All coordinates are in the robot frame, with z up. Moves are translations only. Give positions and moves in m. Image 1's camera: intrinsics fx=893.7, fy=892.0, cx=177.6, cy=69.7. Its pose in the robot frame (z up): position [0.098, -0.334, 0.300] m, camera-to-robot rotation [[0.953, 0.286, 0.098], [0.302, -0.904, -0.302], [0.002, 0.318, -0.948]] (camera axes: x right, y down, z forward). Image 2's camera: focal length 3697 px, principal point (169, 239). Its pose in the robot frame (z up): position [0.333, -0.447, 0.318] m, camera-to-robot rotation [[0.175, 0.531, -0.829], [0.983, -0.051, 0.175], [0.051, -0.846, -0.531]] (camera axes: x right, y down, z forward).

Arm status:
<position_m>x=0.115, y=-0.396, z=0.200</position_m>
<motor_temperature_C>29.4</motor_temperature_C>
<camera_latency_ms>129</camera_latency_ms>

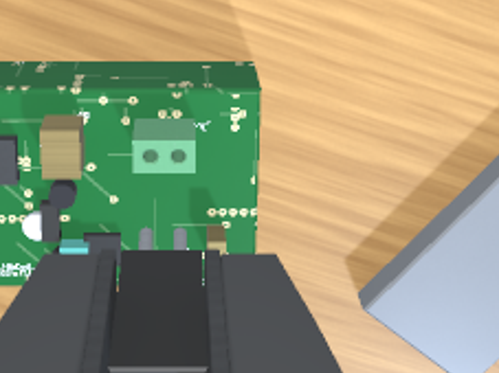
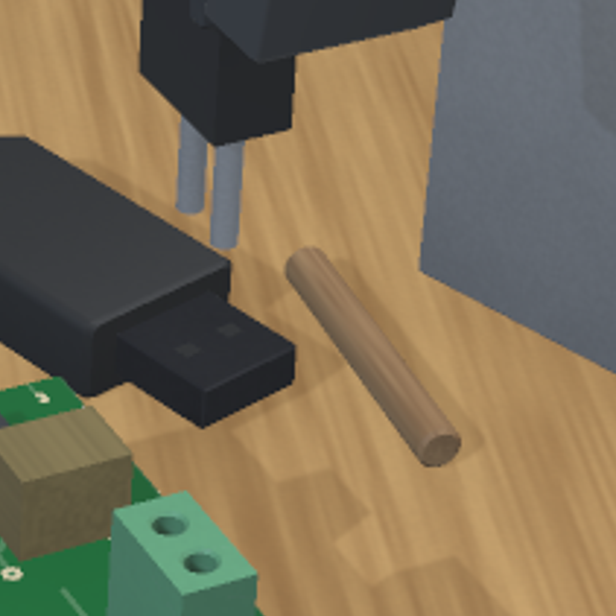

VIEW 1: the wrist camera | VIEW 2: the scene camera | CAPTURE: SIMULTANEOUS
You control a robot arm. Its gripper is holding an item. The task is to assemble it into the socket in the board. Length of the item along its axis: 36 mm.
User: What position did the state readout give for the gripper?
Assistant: x=0.115, y=-0.396, z=0.200
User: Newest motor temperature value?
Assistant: 29.4 C
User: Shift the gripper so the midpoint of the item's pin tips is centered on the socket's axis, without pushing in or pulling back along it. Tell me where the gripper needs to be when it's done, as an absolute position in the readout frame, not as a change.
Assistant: x=0.115, y=-0.396, z=0.200
